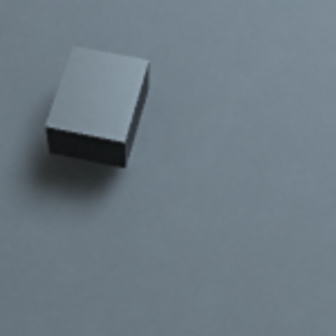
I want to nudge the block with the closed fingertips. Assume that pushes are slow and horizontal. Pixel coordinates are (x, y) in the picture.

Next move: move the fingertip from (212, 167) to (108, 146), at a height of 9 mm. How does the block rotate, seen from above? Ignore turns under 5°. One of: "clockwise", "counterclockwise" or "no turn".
clockwise

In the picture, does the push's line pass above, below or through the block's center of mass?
Below it

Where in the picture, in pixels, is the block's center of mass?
(99, 106)

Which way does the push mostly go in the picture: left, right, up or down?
left
